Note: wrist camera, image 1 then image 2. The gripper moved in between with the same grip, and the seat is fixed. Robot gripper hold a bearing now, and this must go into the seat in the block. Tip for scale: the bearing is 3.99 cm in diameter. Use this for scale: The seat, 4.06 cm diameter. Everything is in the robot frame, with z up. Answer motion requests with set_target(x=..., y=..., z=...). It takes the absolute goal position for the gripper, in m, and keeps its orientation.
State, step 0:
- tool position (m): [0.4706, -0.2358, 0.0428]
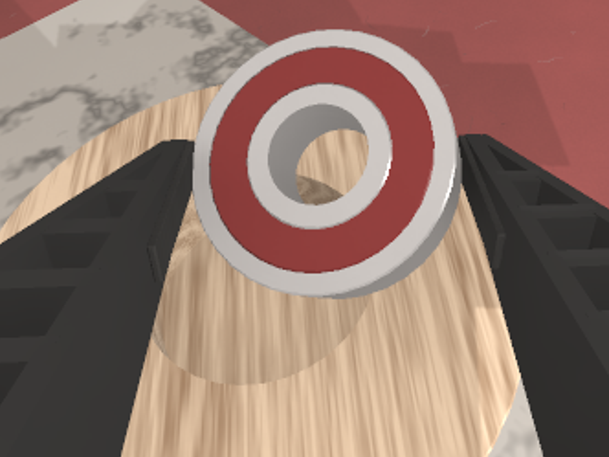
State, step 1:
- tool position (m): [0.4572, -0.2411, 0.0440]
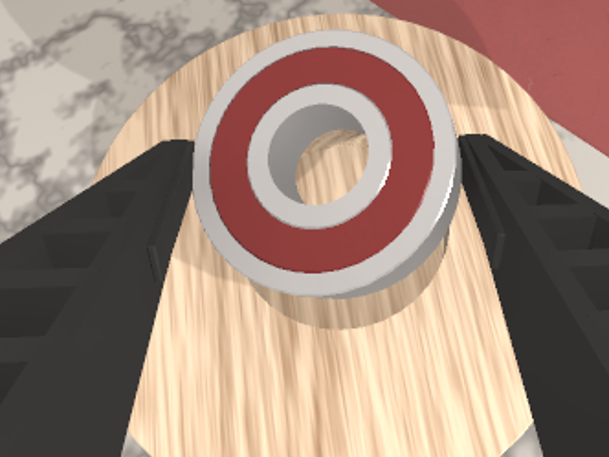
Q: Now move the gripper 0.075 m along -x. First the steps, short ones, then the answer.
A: Now at [0.4572, -0.2411, 0.0440]
Move by [-0.0750, 0.0000, 0.0000]
x: 0.4572 - 0.0750 = 0.3822
y: -0.2411 + 0.0000 = -0.2411
z: 0.0440 + 0.0000 = 0.0440
=> set_target(x=0.3822, y=-0.2411, z=0.0440)

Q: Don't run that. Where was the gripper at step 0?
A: [0.4706, -0.2358, 0.0428]
